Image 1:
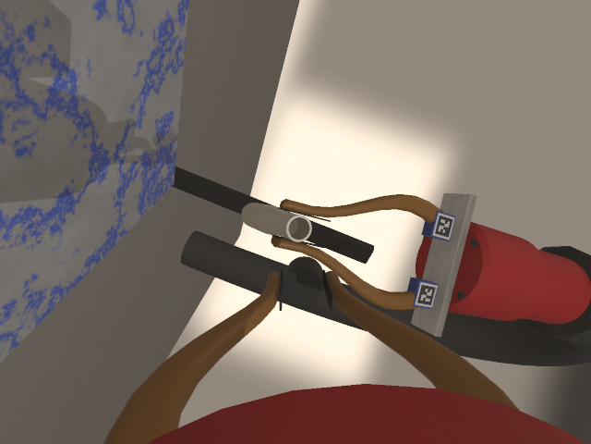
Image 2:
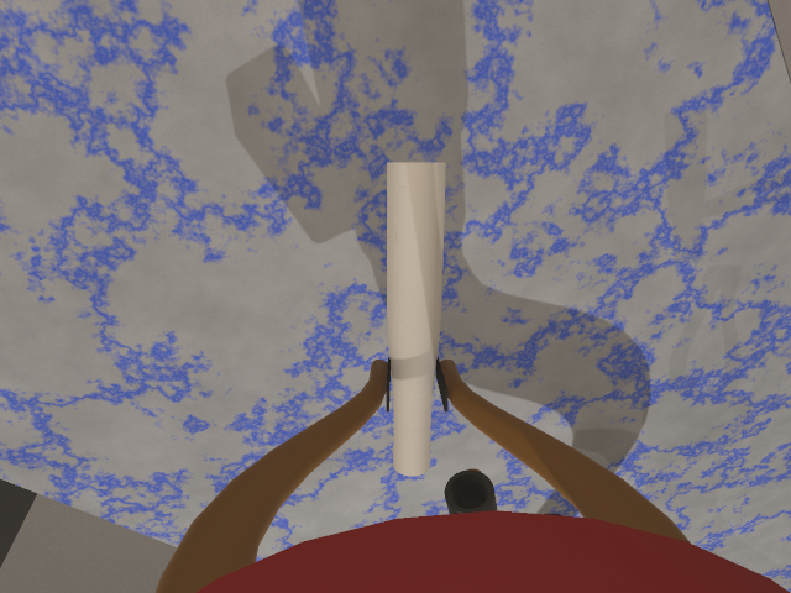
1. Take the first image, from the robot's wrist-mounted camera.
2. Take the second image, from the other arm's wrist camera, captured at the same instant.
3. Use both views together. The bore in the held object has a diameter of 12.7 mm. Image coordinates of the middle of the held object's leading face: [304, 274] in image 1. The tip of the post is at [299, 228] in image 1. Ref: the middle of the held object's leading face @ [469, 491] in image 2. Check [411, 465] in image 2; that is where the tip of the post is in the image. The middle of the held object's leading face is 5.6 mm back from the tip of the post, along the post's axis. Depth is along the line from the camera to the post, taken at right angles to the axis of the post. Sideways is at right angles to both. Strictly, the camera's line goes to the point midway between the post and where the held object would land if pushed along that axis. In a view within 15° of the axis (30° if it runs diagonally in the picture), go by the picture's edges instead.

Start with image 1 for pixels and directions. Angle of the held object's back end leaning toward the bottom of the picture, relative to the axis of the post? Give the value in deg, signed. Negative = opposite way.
+16
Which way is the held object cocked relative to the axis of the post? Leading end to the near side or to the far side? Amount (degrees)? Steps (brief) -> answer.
Leading end at [304, 274]
10 mm back along its center line: [303, 282]
If it were straight, that would be at [312, 279]
The difference has a component of 6.6 px to the near side
At about 2.22 px/mm, that's 6.6 / 2.22 = 3.0 mm
Its back end leans asin(3.0 / 10) = 17° that way, so its leading end points to the far side
Answer: Far side, 17 degrees
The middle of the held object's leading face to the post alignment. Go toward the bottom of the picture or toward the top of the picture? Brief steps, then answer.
Leading end at [304, 274], post at [299, 228]
Gap along the axis ≈ 5.6 mm
Pushed straight on, it lands at [300, 271]
Its miss has a component of 38.3 px toward the bottom of the picture
Scale that way ≈ 2.23 px/mm
Offset = 38.3 / 2.23 = 17.2 mm
Answer: Up
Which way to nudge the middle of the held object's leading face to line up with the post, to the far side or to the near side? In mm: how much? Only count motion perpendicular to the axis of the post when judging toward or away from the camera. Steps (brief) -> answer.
Image 1: leading end at [304, 274], post at [299, 228]
Image 2: leading end at [469, 491], post at [411, 465]
Let g be the gap along the axis, d the offset away from image 1's camera, and s the offset downward in image 1
s ≈ 17.2 mm
In image 1 it looks 7.9 mm out along the axis: 0.34 g + 0.93 d - 0.14 s = 7.9
In image 2 it looks 7.3 mm out along the axis: 0.84 g + 0.53 d - 0.13 s = 7.3
Solving: g = 5.7 mm, d = 9.0 mm
Answer: Near side, 9.0 mm
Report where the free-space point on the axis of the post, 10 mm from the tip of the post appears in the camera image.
[307, 231]
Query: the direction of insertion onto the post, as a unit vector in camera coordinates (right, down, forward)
[-0.32, -0.08, 0.95]
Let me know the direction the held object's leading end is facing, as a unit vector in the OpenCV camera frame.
[0.08, -0.20, 0.98]
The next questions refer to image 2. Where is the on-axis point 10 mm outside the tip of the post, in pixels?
[411, 491]
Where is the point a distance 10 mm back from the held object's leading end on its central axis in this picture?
[472, 508]
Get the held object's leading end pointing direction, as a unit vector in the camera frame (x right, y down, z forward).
[-0.20, -0.80, -0.57]
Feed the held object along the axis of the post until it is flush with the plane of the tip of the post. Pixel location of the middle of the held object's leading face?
[469, 476]
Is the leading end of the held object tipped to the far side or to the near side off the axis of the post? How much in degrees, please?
Near side, 22 degrees
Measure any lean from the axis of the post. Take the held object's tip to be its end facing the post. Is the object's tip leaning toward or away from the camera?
It's leaning toward the camera.
